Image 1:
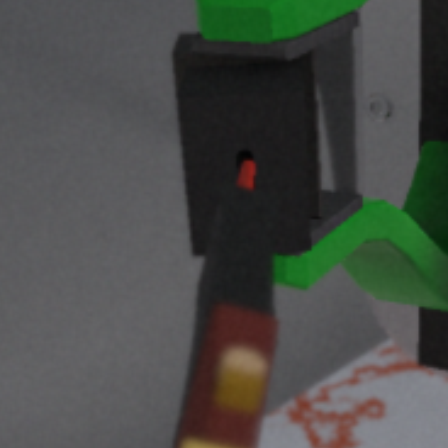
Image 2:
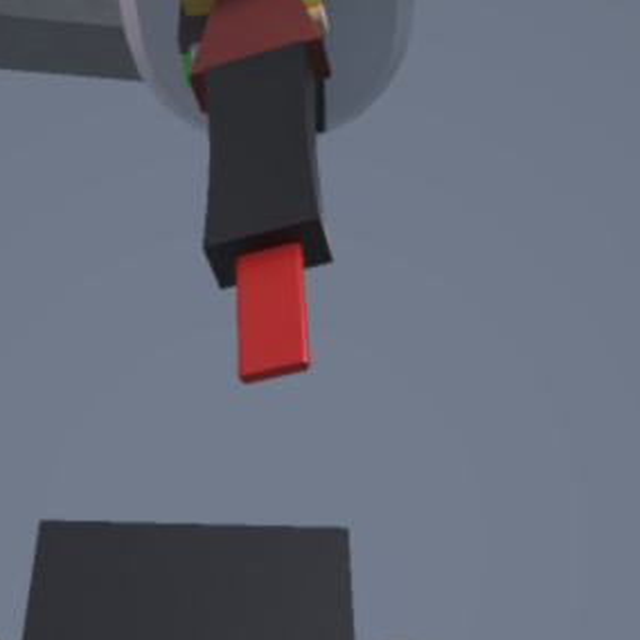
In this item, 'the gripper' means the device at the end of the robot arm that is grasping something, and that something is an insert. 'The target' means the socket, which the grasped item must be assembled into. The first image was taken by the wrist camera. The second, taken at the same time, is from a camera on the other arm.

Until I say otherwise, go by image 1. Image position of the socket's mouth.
(246, 177)

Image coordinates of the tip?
(242, 186)

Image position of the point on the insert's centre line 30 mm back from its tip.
(226, 354)

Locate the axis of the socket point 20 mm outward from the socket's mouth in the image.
(238, 251)

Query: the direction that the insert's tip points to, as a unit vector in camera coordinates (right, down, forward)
[0.01, -0.52, 0.85]

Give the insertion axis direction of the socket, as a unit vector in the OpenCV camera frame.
[0.01, -0.50, 0.87]

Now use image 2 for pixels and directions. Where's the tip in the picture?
(274, 373)

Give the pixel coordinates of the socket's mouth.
(196, 585)

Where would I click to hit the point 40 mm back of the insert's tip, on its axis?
(258, 47)

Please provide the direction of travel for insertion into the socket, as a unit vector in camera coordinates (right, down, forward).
[0.00, 0.83, -0.56]

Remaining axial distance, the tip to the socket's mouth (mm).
17 mm

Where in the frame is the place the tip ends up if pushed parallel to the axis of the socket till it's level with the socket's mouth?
(276, 581)

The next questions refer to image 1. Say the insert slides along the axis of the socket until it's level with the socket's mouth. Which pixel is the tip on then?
(248, 131)

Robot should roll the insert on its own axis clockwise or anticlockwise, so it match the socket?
anticlockwise

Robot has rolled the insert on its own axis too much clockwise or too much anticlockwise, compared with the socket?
clockwise

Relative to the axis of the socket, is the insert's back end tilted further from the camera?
Yes

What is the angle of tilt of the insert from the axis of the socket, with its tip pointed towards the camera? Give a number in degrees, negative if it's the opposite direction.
2

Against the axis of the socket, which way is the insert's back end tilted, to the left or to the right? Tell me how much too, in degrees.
0 deg

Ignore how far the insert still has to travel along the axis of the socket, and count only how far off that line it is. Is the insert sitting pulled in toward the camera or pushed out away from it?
Pulled in toward the camera, 5 mm.

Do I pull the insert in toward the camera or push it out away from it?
Push it out away from the camera, 5 mm.

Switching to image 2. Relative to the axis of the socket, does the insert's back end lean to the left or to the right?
Left

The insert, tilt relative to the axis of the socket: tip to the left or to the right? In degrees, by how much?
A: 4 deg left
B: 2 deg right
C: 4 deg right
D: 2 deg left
B
